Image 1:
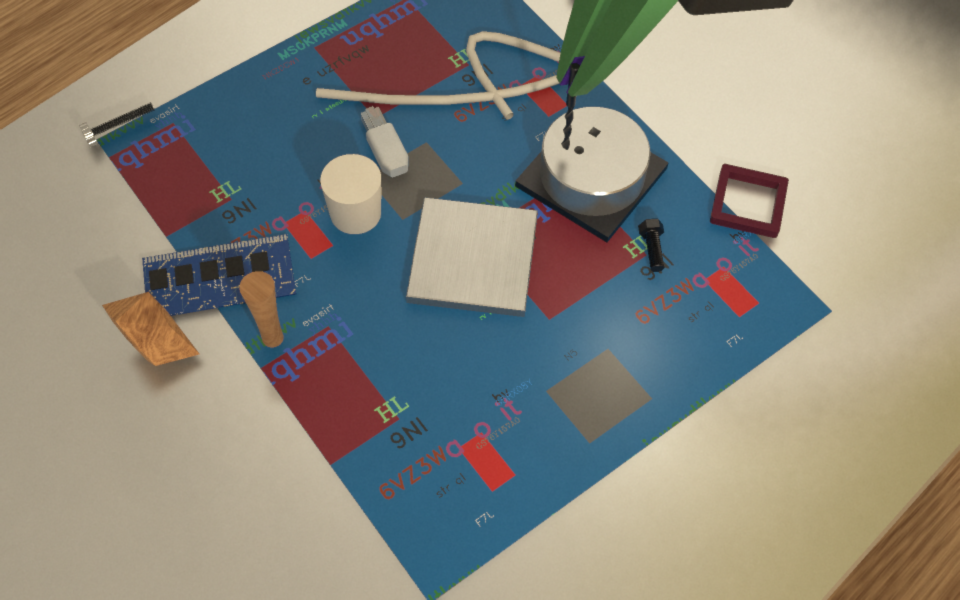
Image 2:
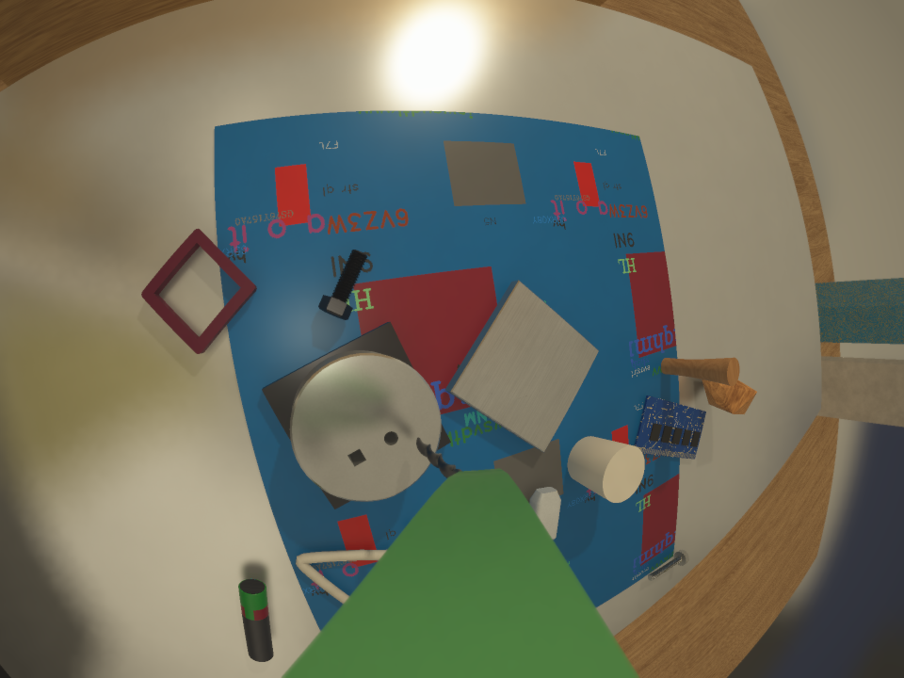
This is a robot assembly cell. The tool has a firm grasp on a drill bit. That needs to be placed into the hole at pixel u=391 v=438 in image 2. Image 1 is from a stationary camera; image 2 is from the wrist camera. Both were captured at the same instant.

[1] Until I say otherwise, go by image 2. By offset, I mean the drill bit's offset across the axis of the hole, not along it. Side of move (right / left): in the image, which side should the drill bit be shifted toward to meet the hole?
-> Left
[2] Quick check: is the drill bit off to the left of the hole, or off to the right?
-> It's off to the right.
